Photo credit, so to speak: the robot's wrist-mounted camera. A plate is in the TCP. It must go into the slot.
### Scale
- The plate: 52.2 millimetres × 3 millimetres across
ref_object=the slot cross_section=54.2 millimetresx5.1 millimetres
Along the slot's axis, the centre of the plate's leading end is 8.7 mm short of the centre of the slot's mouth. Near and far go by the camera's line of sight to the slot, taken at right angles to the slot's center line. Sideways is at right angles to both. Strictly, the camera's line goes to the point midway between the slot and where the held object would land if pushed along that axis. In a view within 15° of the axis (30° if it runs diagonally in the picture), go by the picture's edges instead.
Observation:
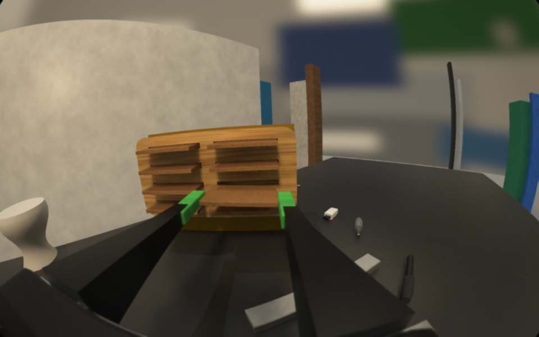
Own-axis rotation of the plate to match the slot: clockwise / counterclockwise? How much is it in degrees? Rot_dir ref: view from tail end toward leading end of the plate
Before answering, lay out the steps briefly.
Across its leading end, its midline runs from (213, 186) to (275, 187)
Matched to the slot, that would run from (213, 187) to (275, 185)
So it's rolled about 3° clockwise
=> 3° counterclockwise
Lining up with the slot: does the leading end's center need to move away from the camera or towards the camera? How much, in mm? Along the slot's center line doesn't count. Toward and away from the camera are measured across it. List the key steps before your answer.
Leading end at (244, 187), slot at (247, 183)
Gap along the axis ≈ 8.7 mm
Pushed straight in, it lands at (245, 184)
Its miss has a component of 1.4 px away from the camera
Scale that way ≈ 1.1 px/mm
Offset = 1.4 / 1.1 = 1.3 mm
=> 1.3 mm towards
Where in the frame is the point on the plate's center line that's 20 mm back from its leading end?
(241, 195)
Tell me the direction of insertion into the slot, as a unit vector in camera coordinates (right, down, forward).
[-0.01, -0.21, 0.98]
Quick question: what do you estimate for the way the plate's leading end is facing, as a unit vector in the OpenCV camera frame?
[-0.01, -0.21, 0.98]
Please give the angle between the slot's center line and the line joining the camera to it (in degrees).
17
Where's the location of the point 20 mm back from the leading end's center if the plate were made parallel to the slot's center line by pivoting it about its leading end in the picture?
(241, 195)
